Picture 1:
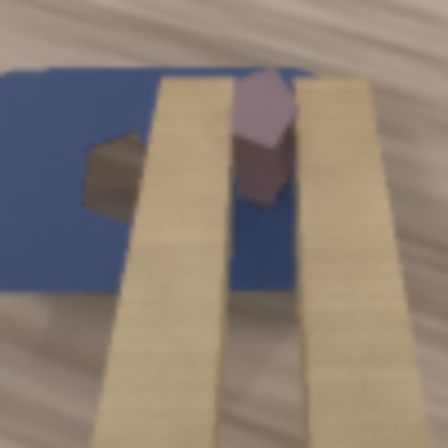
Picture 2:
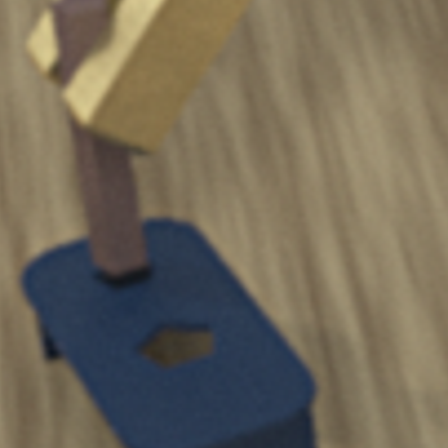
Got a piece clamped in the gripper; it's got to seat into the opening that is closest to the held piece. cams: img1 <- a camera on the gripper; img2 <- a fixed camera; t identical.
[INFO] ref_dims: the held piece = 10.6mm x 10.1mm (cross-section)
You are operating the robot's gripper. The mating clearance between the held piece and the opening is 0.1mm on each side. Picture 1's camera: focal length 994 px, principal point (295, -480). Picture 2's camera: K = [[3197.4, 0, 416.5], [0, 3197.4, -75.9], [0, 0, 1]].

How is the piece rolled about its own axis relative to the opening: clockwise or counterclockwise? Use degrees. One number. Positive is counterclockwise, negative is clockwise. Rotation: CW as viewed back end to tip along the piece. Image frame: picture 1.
0

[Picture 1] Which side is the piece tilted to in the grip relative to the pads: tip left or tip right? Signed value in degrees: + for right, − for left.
0

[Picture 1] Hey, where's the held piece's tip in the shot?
(261, 171)

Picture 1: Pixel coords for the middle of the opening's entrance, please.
(261, 174)

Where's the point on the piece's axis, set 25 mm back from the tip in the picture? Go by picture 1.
(261, 145)

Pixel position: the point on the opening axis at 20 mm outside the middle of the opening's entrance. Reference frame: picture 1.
(261, 155)

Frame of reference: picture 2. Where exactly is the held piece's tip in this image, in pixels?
(122, 258)

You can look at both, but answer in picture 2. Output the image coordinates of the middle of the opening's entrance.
(125, 272)

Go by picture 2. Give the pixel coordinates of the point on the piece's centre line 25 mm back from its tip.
(103, 143)

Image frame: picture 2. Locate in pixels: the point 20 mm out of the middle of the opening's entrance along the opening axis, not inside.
(110, 181)

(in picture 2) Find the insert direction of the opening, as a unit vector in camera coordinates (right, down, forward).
[0.10, 0.89, 0.45]

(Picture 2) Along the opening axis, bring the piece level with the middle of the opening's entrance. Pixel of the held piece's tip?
(125, 272)

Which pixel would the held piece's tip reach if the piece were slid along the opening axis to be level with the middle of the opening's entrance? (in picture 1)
(261, 174)
